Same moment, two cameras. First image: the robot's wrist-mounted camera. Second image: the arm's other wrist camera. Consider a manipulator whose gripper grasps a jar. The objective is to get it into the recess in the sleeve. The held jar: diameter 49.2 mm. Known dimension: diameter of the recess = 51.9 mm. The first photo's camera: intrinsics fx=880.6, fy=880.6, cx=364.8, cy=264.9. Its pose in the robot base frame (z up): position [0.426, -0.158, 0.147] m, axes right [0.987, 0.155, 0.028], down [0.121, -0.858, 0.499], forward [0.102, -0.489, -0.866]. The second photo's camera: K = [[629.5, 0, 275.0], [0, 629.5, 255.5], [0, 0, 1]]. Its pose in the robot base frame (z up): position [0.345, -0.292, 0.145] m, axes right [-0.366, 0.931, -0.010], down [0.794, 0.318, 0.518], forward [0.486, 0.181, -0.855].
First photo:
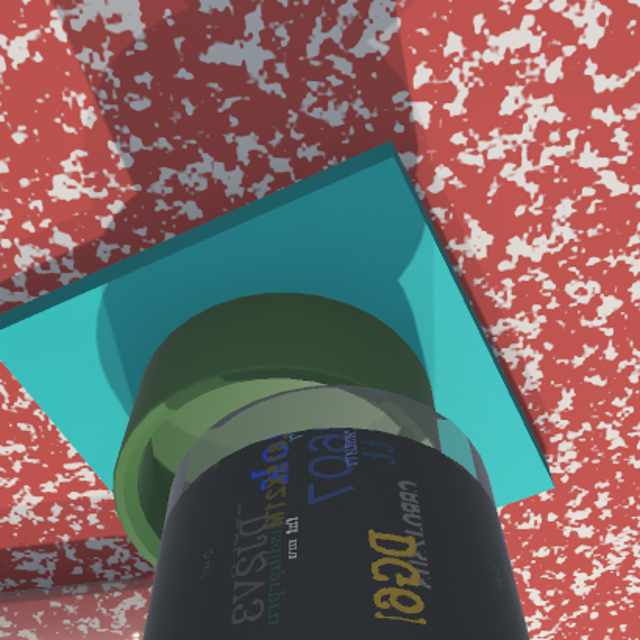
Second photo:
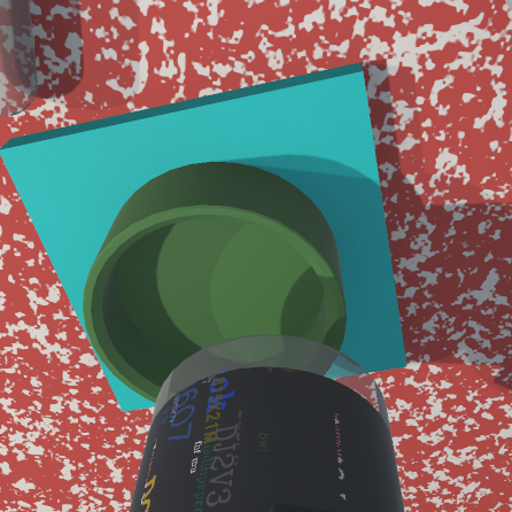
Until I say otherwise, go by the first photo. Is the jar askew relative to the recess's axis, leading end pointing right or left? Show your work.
Leading end at (331,503)
20 mm back along its center line: (335,611)
If it were straight, that would be at (330,610)
The difference has a component of 4.4 px right
At about 7.36 px/mm, that's 4.4 / 7.36 = 0.6 mm
Its rear end leans asin(0.6 / 20) = 2° that way, so its leading end points left
Final answer: Left
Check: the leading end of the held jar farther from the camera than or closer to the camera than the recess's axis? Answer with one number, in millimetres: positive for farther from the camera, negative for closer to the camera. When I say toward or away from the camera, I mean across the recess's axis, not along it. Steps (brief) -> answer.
The first photo: leading end at (331,503), recess at (281,500)
The second photo: leading end at (271,416), recess at (214,323)
Let g be the gap along the axis, d the offset away from the first photo's camera, and s the offset to the right in the first photo
s ≈ 8.4 mm
In the first photo it looks -0.1 mm out along the axis: 0.71 g + 0.71 d - 0.03 s = -0.1
In the second photo it looks 14.9 mm across the axis (right is positive): -0.99 d - 0.11 s = 14.9
Solving: g = 16.2 mm, d = -16.0 mm
Final answer: -16.0
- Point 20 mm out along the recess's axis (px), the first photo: (274,592)
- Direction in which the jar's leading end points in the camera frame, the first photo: [-0.06, -0.50, 0.86]
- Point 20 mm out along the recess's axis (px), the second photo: (205,384)
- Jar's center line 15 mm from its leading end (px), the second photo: (269,474)
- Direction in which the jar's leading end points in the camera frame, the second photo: [0.02, -0.54, 0.84]
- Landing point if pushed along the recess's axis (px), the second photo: (272,366)
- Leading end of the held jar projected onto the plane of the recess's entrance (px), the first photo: (332,433)
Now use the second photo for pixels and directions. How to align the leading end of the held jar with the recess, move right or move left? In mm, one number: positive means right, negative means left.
-14.1
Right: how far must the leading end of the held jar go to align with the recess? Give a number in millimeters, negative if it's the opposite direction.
-14.1
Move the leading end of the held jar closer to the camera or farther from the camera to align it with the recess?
Closer
